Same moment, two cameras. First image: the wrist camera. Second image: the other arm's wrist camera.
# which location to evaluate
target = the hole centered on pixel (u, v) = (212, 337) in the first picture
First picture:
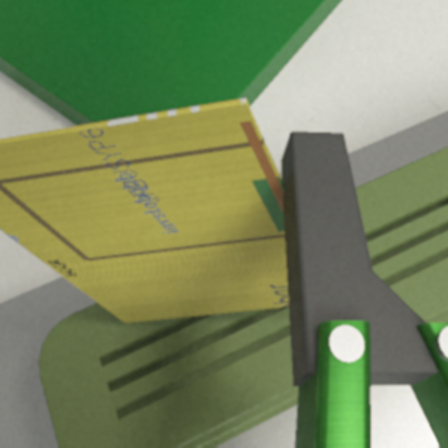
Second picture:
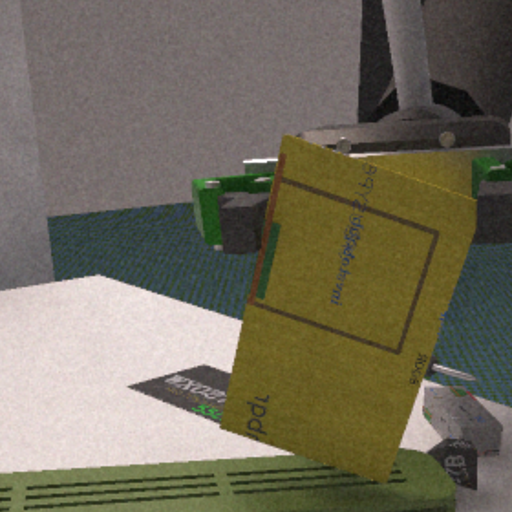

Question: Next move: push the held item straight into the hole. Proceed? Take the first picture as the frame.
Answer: No. Tilt the held item's back end 13.9 degrees right and 2.2 degrees down in the image, pivoting on its bottom. Roll it 23.5 degrees counterclockwise, as seen from its back end. Shift the held item 4 mm left and 4 mm down in the image. Then slide it straight in.

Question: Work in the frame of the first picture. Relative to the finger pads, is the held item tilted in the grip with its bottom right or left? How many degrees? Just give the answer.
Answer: 20.4 degrees right
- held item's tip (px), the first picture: x=227, y=311
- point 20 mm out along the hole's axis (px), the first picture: x=208, y=316
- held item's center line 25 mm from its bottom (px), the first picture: x=196, y=276
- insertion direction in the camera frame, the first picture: [0.01, 0.56, 0.83]
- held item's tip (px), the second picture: x=303, y=456
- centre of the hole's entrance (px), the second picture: x=317, y=477
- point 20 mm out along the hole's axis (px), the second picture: x=319, y=417
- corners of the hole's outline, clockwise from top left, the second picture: x=229, y=481, x=400, y=469, x=402, y=473, x=230, y=485
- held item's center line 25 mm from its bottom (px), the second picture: x=323, y=383
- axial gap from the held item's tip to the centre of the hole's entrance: 9 mm
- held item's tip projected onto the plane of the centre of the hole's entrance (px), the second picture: x=302, y=481
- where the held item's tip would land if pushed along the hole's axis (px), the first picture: x=228, y=320
